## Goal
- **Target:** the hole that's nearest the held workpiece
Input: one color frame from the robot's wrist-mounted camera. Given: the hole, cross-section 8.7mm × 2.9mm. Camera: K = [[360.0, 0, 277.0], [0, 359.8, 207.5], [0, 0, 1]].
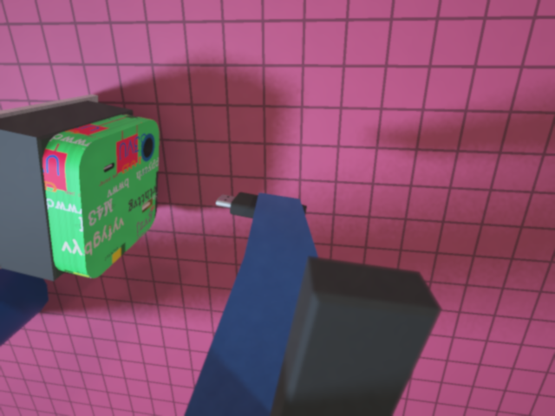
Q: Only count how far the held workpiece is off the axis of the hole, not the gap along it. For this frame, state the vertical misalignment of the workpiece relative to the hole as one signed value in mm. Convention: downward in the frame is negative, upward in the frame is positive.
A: -3 mm
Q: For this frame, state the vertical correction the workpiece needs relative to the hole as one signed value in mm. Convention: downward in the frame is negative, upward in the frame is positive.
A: +3 mm
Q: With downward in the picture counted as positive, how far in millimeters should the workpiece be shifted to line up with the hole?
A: -3 mm
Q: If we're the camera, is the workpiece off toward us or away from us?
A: toward us
